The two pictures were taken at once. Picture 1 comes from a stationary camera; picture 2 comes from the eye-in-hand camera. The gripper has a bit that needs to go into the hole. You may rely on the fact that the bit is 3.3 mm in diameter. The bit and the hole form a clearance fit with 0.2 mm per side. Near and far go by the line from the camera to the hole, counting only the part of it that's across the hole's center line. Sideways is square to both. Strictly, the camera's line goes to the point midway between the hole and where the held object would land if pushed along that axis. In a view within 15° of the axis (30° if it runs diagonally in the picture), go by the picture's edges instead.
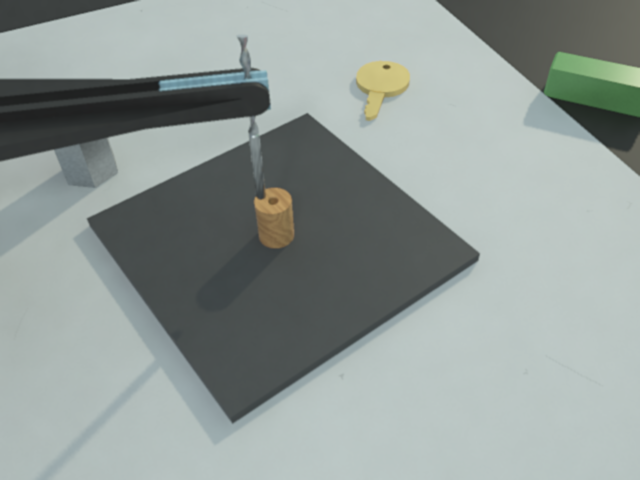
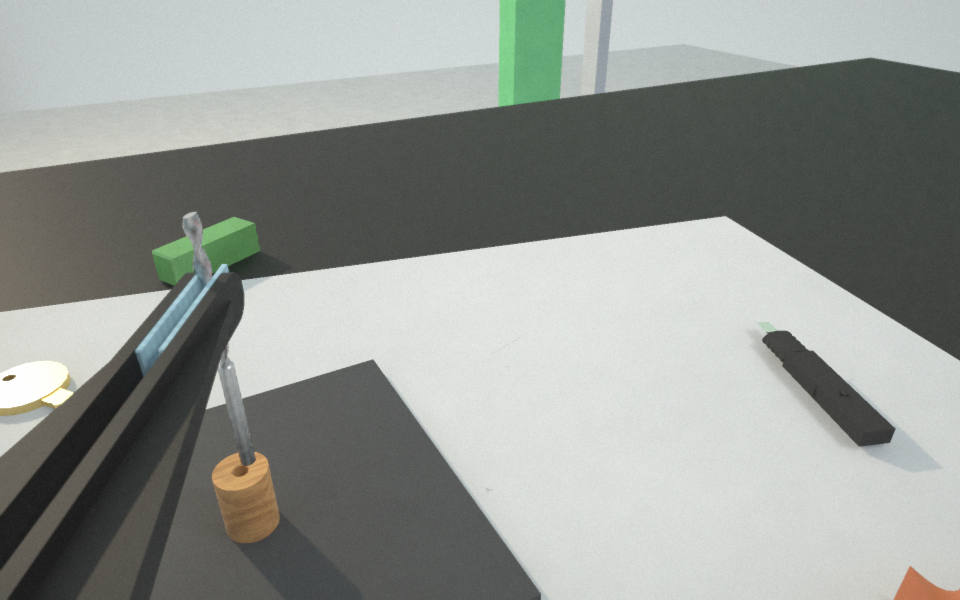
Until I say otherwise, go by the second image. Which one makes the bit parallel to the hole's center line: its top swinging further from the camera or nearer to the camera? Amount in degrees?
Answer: 0°

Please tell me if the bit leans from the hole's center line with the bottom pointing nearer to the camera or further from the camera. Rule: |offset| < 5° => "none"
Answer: none

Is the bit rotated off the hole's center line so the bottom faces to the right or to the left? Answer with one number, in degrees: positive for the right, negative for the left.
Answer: 0

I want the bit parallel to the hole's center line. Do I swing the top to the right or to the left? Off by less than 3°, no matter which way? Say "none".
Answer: none

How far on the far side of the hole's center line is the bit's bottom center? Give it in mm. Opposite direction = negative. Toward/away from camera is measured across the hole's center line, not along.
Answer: -5.3

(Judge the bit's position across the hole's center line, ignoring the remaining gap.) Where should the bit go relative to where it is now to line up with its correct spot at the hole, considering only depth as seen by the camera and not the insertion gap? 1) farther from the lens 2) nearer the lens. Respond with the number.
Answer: 1
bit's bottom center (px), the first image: (261, 197)
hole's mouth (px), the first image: (272, 200)
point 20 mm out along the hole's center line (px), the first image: (268, 156)
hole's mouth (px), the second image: (240, 470)
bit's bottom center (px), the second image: (248, 461)
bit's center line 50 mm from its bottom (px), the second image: (201, 263)
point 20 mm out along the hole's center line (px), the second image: (223, 403)
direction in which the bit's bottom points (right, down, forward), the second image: [0.01, 0.87, 0.49]
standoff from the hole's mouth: 6.3 mm
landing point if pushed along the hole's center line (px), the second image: (253, 482)
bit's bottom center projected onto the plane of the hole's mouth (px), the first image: (262, 210)
